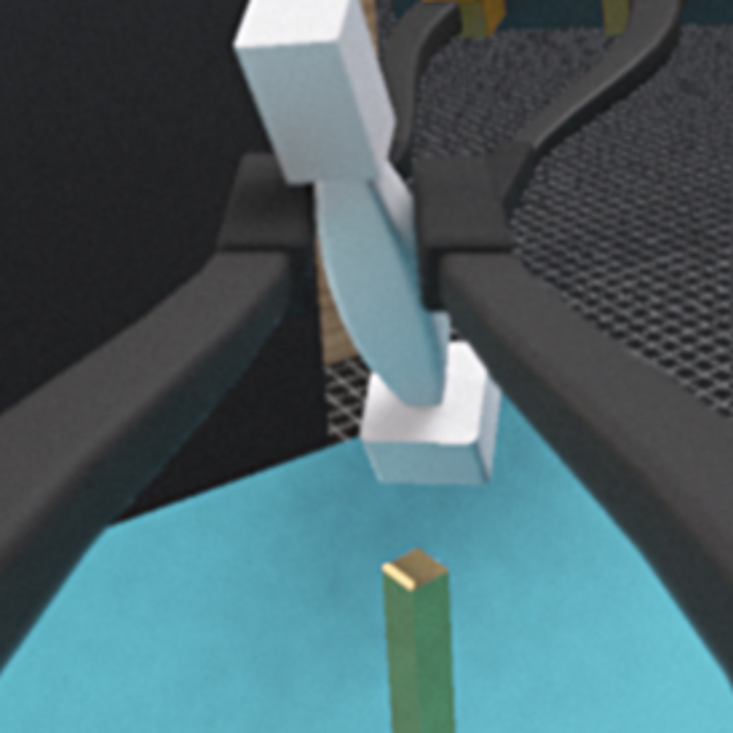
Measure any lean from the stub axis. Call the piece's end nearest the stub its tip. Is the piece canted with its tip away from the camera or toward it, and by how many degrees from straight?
Tip away from the camera, 23°
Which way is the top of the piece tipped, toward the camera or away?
toward
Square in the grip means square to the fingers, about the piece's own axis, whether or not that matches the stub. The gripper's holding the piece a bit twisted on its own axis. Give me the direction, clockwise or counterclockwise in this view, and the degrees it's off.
Clockwise, 10°
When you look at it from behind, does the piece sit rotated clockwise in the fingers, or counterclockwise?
clockwise
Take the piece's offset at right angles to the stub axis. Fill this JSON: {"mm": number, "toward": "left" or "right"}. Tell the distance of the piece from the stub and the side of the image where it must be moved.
{"mm": 3.8, "toward": "left"}
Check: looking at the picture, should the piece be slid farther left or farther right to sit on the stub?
Farther left
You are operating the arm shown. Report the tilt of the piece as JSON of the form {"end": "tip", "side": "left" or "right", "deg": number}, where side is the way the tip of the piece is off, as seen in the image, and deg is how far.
{"end": "tip", "side": "right", "deg": 10}
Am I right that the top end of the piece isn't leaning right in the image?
Yes
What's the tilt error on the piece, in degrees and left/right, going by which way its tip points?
10° right
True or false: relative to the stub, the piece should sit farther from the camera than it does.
False
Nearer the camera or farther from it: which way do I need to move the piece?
Nearer the camera.
